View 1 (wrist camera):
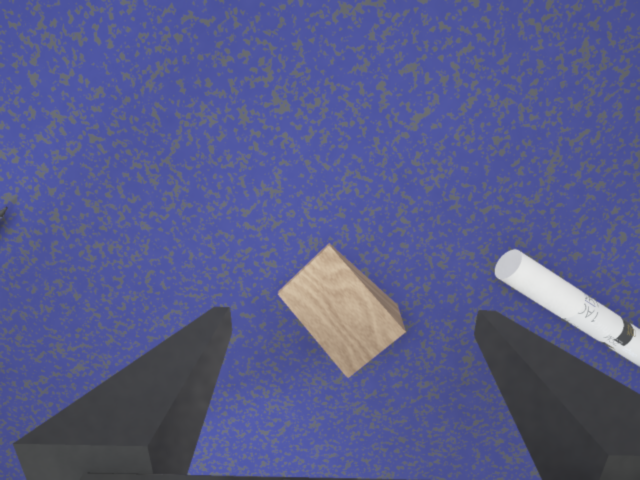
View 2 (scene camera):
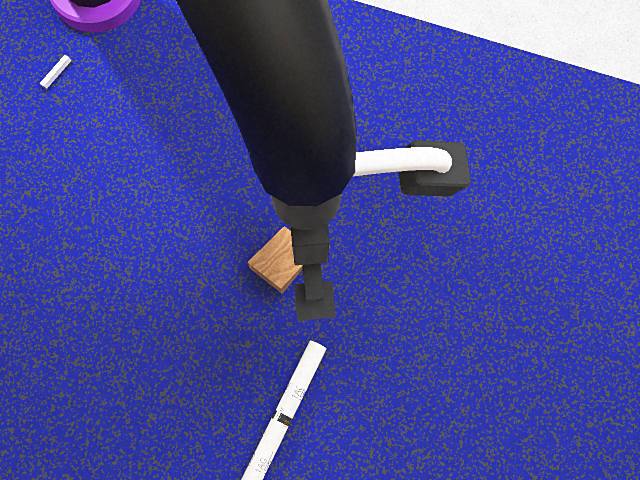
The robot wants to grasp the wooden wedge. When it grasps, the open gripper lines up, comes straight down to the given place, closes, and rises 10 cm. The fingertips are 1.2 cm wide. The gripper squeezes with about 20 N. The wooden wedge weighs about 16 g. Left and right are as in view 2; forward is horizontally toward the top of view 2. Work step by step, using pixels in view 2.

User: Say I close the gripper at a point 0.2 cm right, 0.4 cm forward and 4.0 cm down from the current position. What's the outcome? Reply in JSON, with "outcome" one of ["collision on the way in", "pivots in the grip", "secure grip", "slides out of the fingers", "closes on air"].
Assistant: Open fingertips: (307, 205) and (315, 302)
Their height above the table: 1.7 cm
Way in: clear.
Between the pads: nothing. They close 0.7 cm short of it.
Answer: {"outcome": "closes on air"}
